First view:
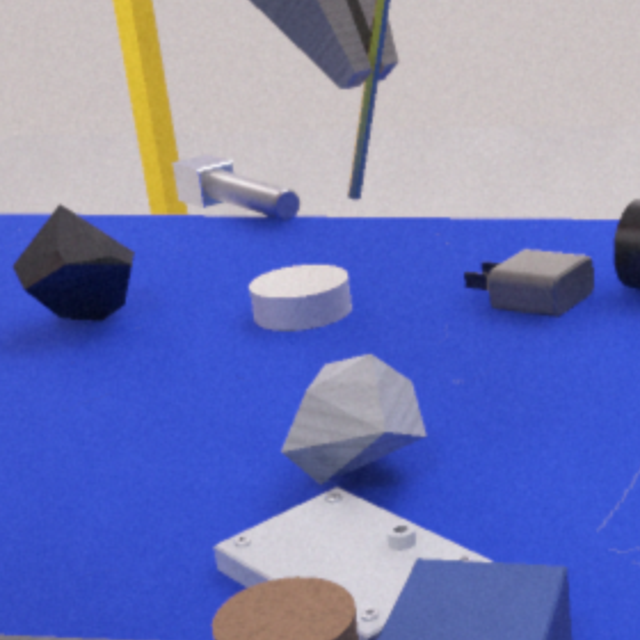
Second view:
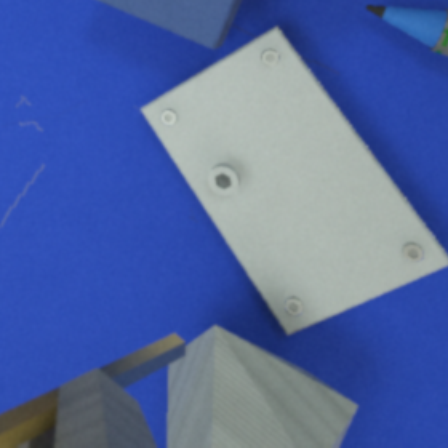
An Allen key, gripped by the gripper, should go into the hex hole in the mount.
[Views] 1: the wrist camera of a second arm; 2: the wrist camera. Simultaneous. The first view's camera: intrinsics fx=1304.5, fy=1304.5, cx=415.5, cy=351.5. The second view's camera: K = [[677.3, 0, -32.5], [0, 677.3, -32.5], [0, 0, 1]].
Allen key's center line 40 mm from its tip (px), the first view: x=379, y=23
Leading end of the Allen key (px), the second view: x=175, y=346

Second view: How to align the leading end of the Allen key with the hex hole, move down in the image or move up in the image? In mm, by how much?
Up, 2 mm

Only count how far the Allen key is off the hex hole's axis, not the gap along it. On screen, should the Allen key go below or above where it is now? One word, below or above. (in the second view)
above
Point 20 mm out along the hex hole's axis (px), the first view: x=392, y=457

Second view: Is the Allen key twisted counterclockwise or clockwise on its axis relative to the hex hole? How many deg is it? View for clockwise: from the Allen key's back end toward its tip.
Unclear from this view: probably between 16.0° clockwise and 13.0° counterclockwise. A closer look or another angle would help.
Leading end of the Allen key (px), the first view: x=353, y=197
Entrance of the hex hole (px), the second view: x=223, y=181

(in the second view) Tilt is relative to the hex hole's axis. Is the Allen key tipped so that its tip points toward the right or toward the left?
Its tip points toward the right.
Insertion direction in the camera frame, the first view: [0.10, 0.92, 0.37]
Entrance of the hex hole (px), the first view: x=400, y=529
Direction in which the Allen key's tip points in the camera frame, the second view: [0.62, 0.22, 0.75]
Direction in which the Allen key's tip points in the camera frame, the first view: [-0.16, 0.86, 0.49]

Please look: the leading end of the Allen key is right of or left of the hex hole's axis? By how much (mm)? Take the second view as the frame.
Right, 2 mm

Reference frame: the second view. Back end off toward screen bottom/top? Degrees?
Toward screen top, 10.1°

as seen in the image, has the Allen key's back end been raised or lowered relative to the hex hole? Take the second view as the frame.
it's been raised.
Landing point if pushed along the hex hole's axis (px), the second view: x=230, y=192
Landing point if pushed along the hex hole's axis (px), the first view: x=392, y=525
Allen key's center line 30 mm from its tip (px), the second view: x=57, y=405

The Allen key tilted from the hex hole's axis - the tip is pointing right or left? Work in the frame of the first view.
Left

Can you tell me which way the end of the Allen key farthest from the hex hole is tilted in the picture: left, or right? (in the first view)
Right
